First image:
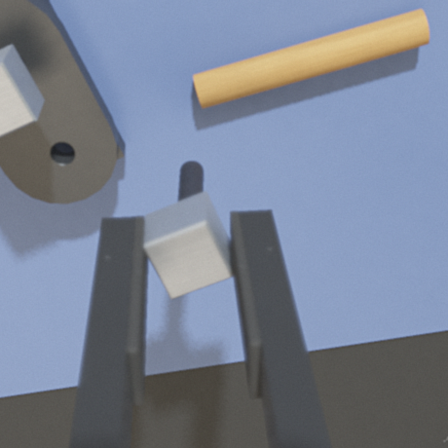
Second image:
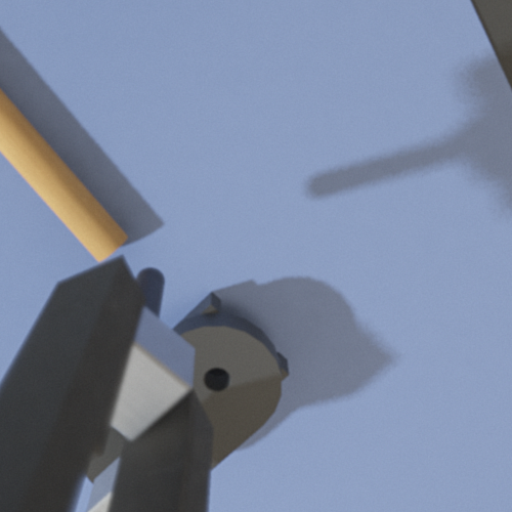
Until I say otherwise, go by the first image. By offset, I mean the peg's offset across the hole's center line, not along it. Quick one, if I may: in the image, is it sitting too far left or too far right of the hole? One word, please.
right

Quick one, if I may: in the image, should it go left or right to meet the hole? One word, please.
left

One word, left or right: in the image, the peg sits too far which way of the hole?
right

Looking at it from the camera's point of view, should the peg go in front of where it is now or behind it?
behind

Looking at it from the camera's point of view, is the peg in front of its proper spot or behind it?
front

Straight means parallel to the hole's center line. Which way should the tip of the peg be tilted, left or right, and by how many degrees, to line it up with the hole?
Left, 3 degrees

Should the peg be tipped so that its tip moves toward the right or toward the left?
Its tip should move toward the left.

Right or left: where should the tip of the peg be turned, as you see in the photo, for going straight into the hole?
left
